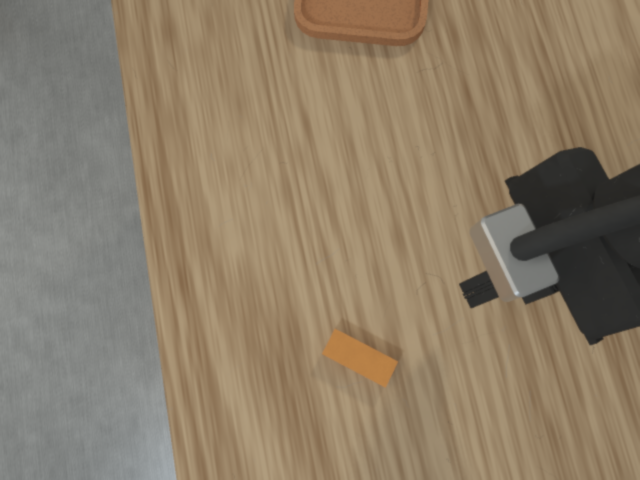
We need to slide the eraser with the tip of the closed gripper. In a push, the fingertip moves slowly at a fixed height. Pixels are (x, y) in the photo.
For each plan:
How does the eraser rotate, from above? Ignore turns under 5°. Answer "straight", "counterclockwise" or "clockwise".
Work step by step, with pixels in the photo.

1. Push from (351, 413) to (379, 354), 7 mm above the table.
Center of mass: (359, 357)
Looking along the push, its line passes 13 mm right of the center of mass.
Pushing on the right turns it counterclockwise.
Answer: counterclockwise
